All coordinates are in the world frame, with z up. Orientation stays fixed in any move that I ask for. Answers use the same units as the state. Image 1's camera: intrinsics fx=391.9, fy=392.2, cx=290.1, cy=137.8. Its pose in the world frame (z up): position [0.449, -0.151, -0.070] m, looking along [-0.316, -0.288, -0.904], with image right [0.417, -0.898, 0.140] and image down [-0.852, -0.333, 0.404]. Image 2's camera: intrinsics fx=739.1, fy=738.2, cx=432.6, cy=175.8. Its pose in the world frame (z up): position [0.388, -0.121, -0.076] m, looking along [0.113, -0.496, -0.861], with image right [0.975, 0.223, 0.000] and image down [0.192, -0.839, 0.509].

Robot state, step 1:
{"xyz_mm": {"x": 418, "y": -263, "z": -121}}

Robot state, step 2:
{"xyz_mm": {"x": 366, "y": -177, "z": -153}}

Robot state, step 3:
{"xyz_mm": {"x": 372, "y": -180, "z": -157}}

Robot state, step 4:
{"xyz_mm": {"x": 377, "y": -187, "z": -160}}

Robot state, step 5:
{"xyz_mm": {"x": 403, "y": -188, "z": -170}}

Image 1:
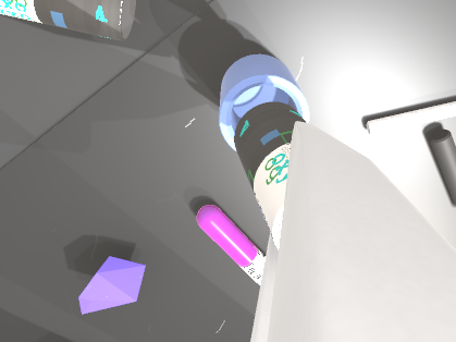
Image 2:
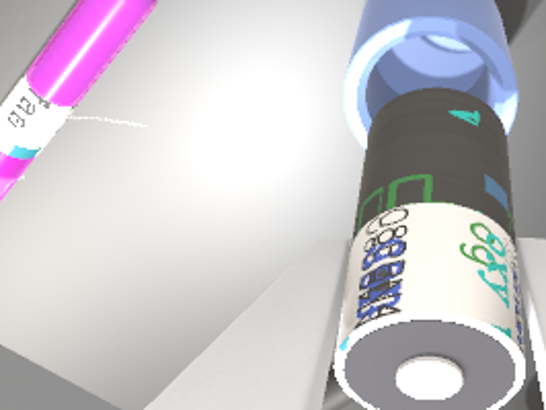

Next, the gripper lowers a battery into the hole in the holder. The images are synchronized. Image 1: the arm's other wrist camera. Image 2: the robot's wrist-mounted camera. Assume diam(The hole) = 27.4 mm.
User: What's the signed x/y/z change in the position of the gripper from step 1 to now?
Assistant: {"x": -15, "y": 75, "z": -49}

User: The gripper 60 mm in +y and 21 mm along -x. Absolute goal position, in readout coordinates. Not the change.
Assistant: {"x": 382, "y": -128, "z": -170}

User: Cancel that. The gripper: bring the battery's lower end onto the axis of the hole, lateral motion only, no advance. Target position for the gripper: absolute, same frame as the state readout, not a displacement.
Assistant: {"x": 402, "y": -188, "z": -170}
